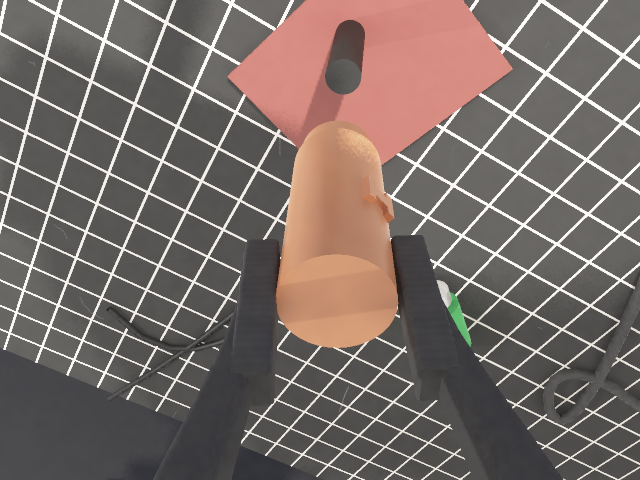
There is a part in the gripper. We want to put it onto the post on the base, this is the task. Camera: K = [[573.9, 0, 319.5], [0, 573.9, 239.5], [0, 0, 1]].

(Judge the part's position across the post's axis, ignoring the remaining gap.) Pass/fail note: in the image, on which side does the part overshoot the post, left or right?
Right

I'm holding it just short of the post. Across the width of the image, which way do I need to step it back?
To the left.

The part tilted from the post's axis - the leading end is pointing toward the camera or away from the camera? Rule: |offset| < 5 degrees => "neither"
neither

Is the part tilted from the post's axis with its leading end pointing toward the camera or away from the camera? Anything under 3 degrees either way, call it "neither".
neither

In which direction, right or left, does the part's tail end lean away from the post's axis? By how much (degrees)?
right, 3 degrees

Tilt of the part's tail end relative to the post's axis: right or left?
right

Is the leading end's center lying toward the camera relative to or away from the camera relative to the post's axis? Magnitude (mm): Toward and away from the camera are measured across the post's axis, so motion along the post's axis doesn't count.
away, 0.4 mm
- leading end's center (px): x=337, y=153
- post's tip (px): x=343, y=77
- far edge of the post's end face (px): x=340, y=94
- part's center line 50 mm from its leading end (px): x=336, y=259
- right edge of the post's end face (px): x=361, y=79
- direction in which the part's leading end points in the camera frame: [0.03, -0.57, 0.82]
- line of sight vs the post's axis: 20 degrees
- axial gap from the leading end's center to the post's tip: 61.3 mm
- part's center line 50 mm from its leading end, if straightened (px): x=322, y=260
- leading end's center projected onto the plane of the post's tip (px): x=348, y=78
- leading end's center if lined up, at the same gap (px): x=330, y=151
